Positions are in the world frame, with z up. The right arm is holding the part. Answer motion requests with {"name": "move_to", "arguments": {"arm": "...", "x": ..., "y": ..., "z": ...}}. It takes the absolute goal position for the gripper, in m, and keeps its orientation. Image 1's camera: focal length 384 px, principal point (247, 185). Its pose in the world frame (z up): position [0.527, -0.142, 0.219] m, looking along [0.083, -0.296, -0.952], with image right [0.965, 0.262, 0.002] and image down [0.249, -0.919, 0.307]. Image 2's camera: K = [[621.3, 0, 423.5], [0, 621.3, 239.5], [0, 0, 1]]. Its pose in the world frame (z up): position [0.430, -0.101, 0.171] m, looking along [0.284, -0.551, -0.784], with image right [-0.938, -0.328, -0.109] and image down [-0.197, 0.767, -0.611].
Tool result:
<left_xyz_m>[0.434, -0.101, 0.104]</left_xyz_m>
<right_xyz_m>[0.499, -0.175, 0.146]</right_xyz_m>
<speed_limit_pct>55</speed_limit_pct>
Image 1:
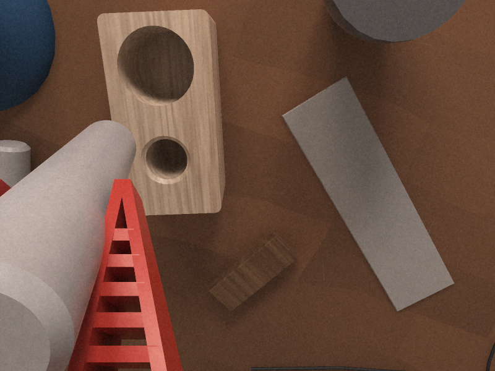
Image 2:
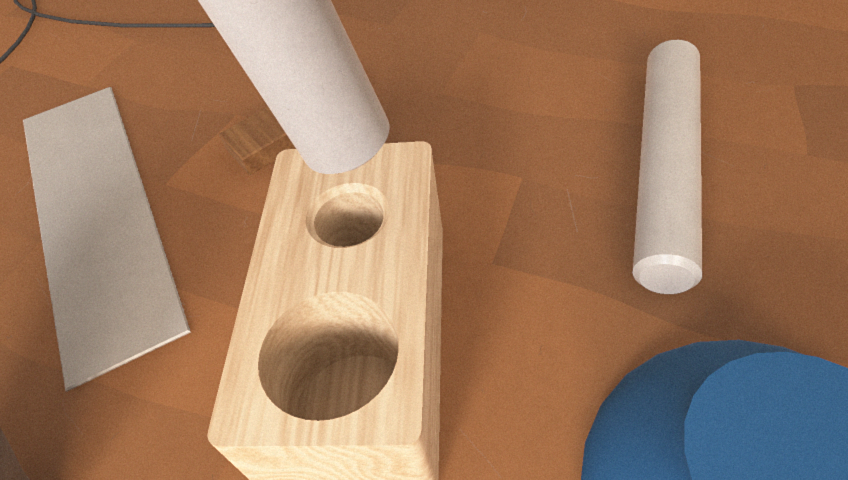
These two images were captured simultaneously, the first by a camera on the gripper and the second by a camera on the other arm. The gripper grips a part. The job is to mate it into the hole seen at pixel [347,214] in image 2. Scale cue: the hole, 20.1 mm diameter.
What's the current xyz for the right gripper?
[0.499, -0.175, 0.146]

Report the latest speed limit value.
55%

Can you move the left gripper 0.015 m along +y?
{"name": "move_to", "arguments": {"arm": "left", "x": 0.434, "y": -0.086, "z": 0.104}}

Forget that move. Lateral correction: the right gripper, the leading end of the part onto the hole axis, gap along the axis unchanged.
{"name": "move_to", "arguments": {"arm": "right", "x": 0.514, "y": -0.187, "z": 0.146}}
